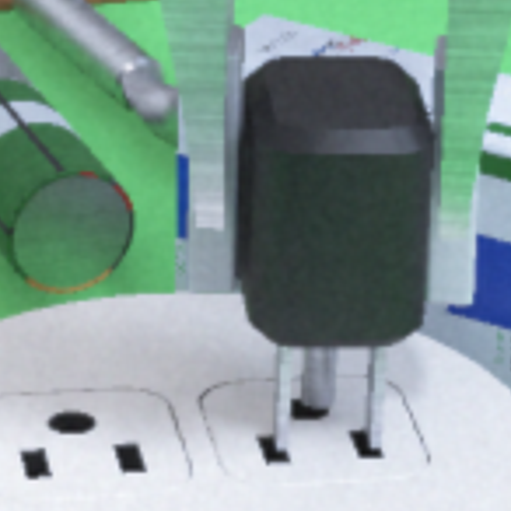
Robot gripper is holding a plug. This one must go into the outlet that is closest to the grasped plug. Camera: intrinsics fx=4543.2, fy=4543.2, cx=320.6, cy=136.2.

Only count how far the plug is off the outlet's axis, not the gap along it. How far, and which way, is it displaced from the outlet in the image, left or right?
1.3 mm right
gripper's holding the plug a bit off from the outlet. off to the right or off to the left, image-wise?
to the right
